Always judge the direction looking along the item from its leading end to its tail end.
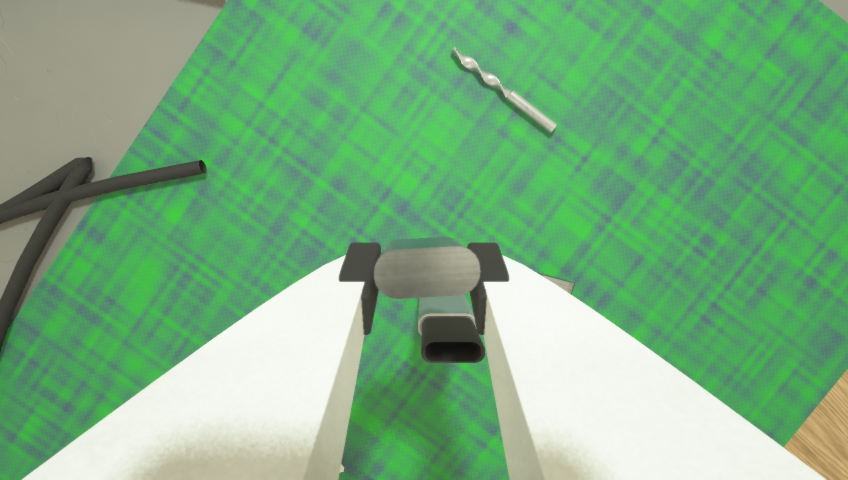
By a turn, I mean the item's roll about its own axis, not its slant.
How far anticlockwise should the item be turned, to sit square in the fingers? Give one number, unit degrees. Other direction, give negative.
3
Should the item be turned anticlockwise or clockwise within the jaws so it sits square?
Anticlockwise
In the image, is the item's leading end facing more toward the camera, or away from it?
Away
